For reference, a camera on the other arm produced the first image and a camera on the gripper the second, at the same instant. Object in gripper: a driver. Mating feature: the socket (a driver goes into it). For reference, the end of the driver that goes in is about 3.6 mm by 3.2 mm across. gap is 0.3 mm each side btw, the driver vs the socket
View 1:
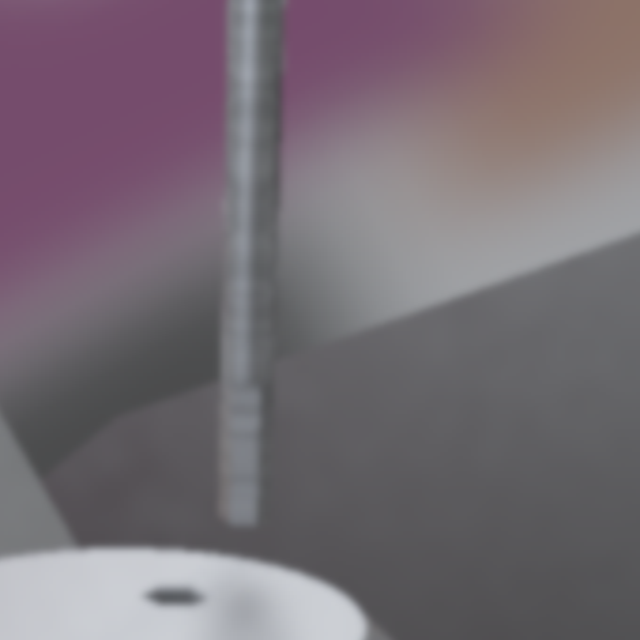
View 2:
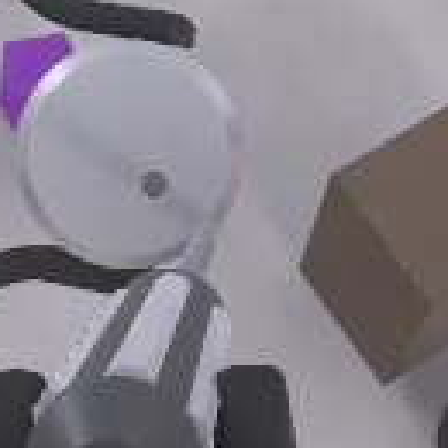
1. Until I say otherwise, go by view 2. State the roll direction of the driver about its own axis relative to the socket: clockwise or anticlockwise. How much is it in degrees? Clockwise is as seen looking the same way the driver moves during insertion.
Unclear from this view: somewhere between 29° clockwise and 5° anticlockwise. A closer look or another angle would help.
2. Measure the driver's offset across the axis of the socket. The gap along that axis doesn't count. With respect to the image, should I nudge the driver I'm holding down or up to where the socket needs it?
up
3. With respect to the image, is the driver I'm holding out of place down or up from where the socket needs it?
down
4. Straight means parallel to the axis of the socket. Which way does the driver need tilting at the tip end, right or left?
Left
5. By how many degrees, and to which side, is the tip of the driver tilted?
2° to the right
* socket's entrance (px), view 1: (176, 595)
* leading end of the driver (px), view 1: (244, 519)
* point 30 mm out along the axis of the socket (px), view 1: (177, 123)
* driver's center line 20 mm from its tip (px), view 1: (251, 233)
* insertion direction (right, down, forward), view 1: [0.00, 0.98, 0.22]
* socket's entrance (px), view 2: (154, 185)
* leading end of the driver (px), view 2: (208, 229)
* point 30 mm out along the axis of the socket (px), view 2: (146, 203)
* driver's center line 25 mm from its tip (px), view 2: (200, 249)
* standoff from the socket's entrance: 2.6 mm
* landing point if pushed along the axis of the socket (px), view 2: (208, 227)
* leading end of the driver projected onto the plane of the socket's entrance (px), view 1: (244, 555)
